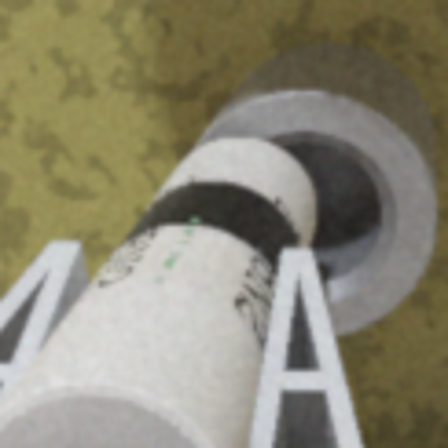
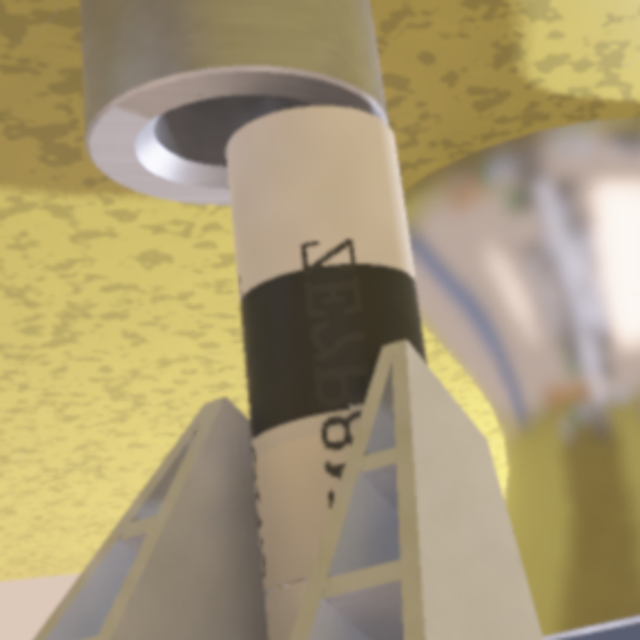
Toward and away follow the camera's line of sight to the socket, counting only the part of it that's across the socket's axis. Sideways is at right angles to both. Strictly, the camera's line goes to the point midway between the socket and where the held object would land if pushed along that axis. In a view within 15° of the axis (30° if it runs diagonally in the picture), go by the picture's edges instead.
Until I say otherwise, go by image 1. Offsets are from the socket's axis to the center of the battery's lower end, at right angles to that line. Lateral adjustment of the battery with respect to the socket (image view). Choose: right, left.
Right

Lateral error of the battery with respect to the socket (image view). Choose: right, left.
Left
